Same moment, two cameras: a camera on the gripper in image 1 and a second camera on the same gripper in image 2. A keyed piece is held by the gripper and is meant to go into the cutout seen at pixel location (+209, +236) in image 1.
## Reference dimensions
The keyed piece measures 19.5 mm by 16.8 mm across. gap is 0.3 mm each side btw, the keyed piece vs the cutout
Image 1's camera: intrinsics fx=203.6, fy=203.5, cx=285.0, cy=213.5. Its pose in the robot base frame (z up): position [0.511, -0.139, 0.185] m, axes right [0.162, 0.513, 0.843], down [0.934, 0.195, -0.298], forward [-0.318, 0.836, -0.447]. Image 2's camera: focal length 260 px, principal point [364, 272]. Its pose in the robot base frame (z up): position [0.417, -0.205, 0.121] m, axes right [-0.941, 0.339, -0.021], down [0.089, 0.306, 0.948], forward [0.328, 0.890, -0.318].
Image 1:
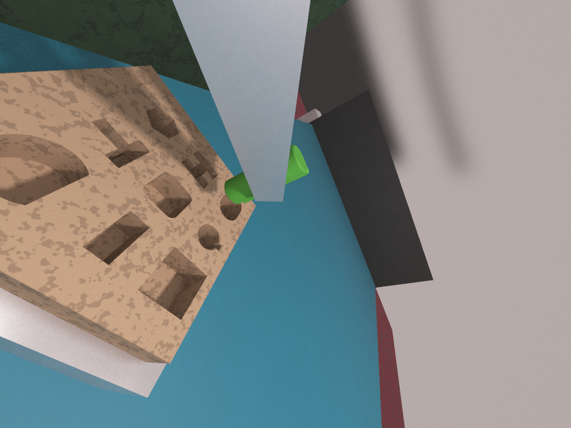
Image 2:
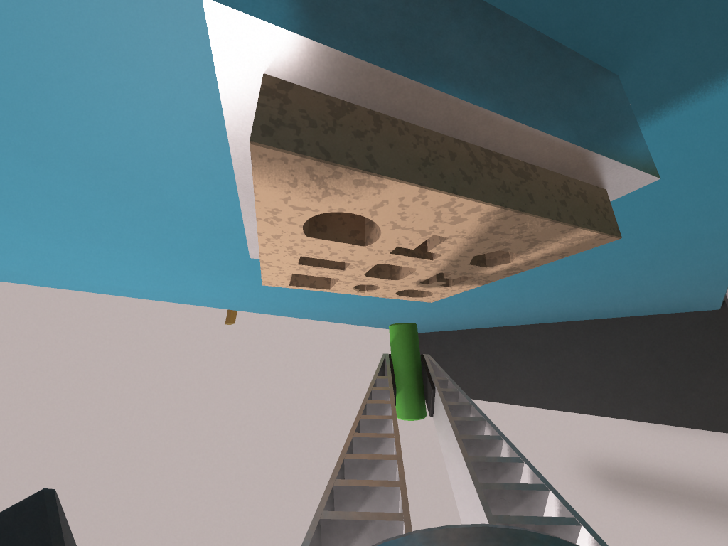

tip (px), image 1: [232, 192]
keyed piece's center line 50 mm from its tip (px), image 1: [300, 158]
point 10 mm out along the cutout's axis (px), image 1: [220, 232]
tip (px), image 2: [402, 324]
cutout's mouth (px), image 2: [366, 288]
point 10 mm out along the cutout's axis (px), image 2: [366, 303]
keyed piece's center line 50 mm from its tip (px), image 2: [411, 416]
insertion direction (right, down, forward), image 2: [0.02, -0.95, 0.32]
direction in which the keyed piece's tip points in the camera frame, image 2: [-0.05, -0.95, 0.29]
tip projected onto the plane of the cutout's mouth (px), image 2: [401, 285]
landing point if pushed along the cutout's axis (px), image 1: [208, 204]

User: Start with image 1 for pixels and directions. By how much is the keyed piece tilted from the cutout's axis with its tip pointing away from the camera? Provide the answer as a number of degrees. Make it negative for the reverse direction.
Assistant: -4

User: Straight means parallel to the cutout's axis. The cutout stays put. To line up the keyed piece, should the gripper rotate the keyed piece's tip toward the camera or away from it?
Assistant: Rotate the tip 4° away from the camera.

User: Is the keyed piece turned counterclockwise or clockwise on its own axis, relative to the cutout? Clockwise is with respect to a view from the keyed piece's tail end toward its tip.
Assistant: counterclockwise

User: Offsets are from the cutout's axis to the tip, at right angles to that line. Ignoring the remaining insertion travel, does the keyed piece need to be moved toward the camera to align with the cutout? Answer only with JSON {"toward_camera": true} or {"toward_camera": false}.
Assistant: {"toward_camera": true}

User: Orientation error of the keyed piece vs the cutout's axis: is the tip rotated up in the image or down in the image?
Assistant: down

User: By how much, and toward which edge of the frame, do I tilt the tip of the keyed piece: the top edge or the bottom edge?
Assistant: 2° toward the top edge

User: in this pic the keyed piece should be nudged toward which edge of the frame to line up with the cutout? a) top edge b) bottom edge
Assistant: b

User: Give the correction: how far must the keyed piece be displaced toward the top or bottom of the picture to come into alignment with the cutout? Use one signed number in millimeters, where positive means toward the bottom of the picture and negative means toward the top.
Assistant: +21 mm

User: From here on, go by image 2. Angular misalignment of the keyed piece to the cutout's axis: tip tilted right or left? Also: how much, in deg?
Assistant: left, 4 deg

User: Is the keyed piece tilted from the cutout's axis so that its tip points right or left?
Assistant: left
